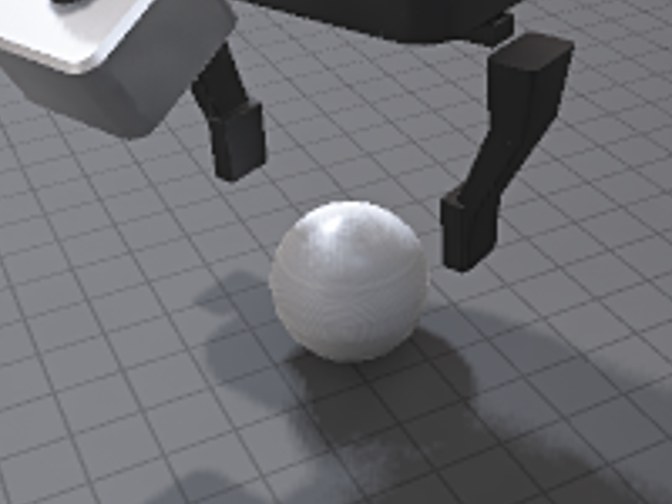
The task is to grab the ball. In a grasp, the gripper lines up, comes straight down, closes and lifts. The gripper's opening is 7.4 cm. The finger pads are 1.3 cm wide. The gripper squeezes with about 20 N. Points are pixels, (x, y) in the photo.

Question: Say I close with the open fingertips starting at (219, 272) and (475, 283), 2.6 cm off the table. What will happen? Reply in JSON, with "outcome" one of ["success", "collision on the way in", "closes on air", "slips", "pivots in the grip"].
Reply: {"outcome": "success"}
